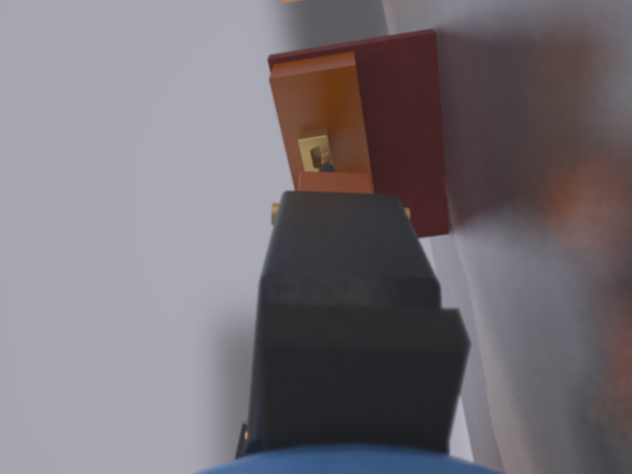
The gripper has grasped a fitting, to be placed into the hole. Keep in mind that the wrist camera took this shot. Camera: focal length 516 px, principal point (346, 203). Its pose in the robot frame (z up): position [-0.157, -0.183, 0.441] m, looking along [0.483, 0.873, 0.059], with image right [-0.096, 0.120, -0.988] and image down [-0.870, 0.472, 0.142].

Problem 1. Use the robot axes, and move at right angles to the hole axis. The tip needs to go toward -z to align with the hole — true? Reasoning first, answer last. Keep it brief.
Move to the right ≈ -3.9 mm, along [-0.12, 0.19, -0.98]
Move away from the viewer ≈ -1.1 mm, along [-0.51, 0.83, 0.22]
z: -3.9 × -0.98 + -1.1 × 0.22 = 3.6 mm
Answer: No

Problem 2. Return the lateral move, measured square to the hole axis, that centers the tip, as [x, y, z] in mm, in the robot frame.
[1.0, -1.7, 3.5]

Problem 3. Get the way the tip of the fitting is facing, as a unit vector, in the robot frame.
[0.83, 0.56, 0.02]

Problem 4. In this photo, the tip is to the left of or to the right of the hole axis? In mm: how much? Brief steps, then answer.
Tip at (326, 162), hole at (316, 158)
Gap along the axis ≈ 0.3 mm
Pushed straight in, it lands at (326, 161)
Its miss has a component of 10.1 px to the right
Scale that way ≈ 2.63 px/mm
Offset = 10.1 / 2.63 = 3.8 mm
Answer: Right, 3.8 mm

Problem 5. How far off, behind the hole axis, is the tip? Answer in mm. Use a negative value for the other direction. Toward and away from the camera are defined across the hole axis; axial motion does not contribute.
1.1

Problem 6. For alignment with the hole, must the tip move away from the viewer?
No

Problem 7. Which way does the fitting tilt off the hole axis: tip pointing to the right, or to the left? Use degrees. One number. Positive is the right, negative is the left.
-1

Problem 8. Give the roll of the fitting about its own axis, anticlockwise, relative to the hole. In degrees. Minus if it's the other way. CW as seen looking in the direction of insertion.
-4

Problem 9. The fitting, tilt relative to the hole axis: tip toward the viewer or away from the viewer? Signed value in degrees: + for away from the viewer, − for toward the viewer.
3
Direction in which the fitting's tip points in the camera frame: [-0.03, -0.45, 0.89]
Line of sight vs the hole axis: 25°
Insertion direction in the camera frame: [-0.02, -0.50, 0.87]
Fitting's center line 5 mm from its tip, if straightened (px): (326, 167)
